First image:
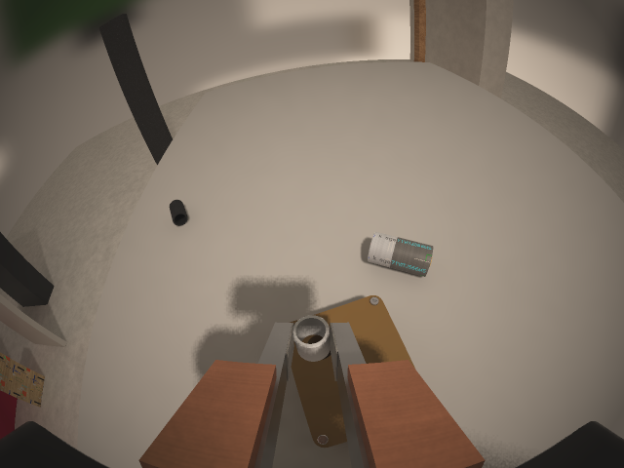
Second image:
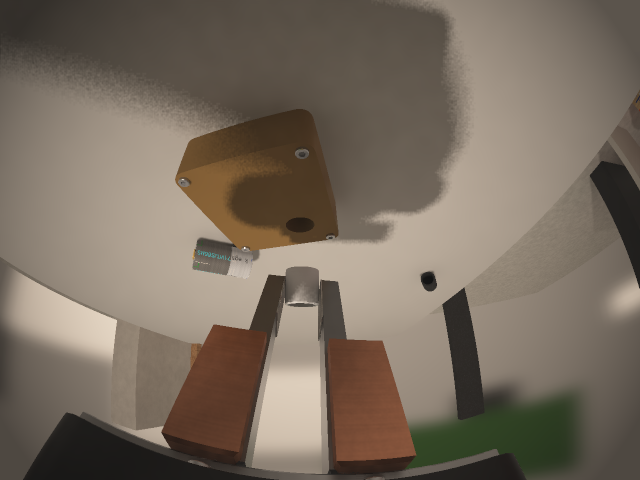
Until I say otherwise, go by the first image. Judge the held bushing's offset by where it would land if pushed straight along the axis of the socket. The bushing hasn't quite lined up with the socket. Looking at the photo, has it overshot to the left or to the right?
It has overshot to the left.
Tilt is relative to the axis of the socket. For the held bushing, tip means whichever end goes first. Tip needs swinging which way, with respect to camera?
Away from the camera.
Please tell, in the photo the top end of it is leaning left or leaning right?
right
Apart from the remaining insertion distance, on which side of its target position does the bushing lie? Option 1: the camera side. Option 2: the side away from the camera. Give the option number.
1
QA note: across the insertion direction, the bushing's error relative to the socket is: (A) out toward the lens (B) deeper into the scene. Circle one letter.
A
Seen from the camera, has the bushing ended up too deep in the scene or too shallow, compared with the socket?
Too shallow
